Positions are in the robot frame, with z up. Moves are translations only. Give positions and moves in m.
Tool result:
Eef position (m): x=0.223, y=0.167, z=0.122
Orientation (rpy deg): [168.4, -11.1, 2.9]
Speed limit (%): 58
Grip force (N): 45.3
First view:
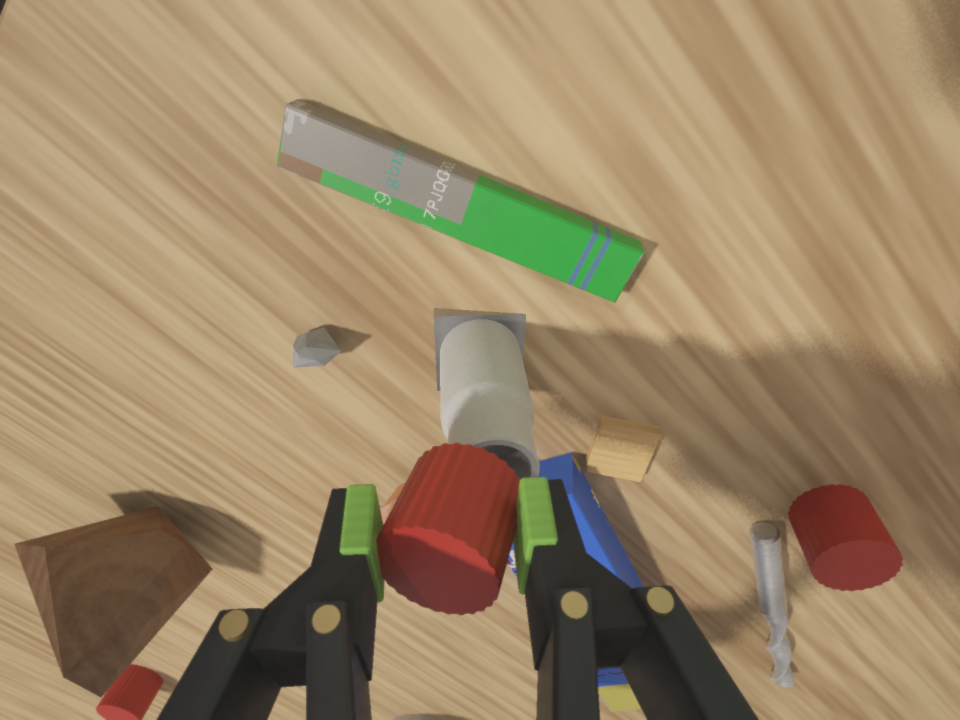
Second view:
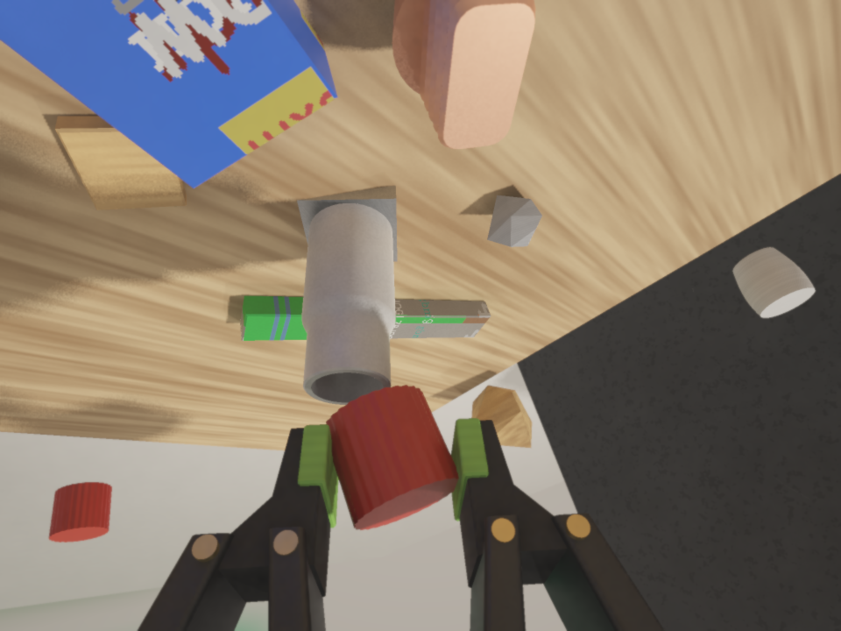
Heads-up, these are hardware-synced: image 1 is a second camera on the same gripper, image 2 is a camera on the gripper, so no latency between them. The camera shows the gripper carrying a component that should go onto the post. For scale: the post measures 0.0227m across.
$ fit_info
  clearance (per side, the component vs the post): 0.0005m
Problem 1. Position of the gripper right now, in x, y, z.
x=0.223, y=0.167, z=0.122
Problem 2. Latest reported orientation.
[168.4, -11.1, 2.9]
